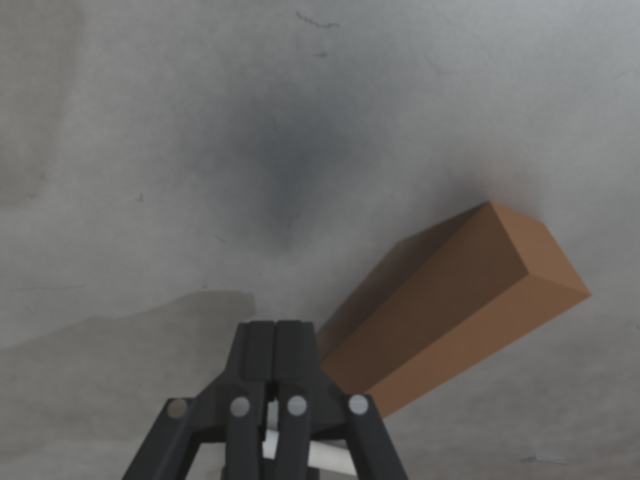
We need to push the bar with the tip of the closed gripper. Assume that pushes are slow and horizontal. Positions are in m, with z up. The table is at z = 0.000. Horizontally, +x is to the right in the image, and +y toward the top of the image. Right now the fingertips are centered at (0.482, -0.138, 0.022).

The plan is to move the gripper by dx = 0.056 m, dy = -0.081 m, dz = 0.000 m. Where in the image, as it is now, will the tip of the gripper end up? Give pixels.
(408, 417)

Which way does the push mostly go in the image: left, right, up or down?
right

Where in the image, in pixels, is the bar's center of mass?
(406, 346)

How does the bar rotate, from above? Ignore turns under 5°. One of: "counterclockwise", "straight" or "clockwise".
counterclockwise

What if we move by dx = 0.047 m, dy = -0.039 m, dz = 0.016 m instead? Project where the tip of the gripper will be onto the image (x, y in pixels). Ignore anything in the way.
(414, 426)
